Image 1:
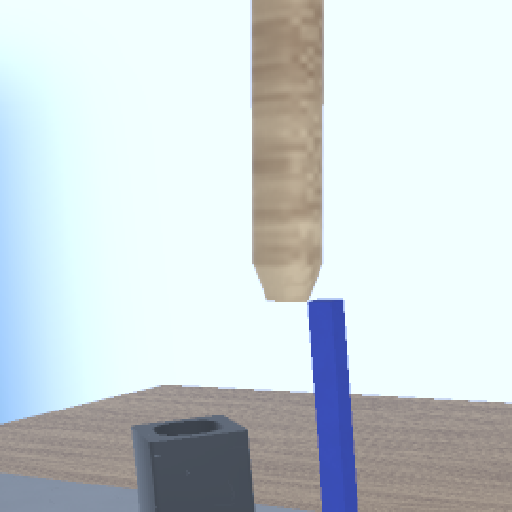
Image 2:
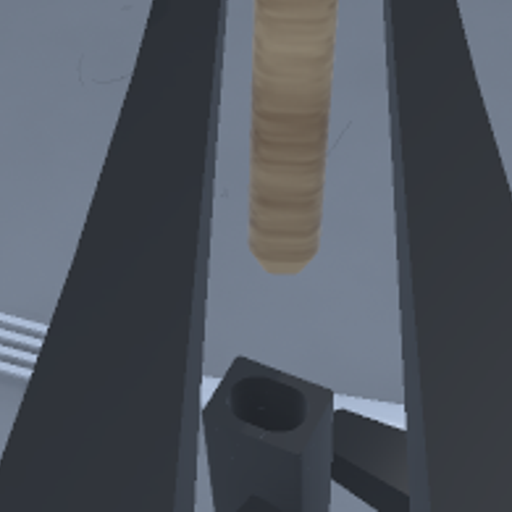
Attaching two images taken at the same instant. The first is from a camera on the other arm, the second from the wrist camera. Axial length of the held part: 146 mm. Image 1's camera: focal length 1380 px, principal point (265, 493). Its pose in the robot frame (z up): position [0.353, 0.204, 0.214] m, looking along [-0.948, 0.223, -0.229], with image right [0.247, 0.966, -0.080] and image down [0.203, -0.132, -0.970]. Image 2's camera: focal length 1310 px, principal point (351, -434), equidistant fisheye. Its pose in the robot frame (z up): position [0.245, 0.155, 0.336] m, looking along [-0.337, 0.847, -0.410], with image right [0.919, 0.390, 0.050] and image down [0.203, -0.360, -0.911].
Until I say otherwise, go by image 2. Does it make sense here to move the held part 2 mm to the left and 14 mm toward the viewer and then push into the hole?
No. Tilt the held part's back end 2° to the left and 4° toward the viewer, pivoting on its leading end. Turn it 24° clockwise, as seen from its back end. Then make that move, and slide it straight in.
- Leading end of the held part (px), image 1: (287, 300)
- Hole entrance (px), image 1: (187, 427)
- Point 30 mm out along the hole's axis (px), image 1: (159, 138)
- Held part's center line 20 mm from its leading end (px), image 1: (287, 111)
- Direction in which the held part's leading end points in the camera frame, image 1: [0.00, 0.98, 0.19]
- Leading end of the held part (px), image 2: (282, 264)
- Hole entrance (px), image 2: (267, 403)
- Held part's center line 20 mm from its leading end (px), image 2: (288, 153)
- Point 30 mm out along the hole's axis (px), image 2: (262, 267)
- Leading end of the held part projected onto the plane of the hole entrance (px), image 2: (283, 316)
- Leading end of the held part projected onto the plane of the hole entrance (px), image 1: (296, 409)

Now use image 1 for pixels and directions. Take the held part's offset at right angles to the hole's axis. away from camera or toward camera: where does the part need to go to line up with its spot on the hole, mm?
toward camera, 7 mm

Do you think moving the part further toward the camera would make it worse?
No
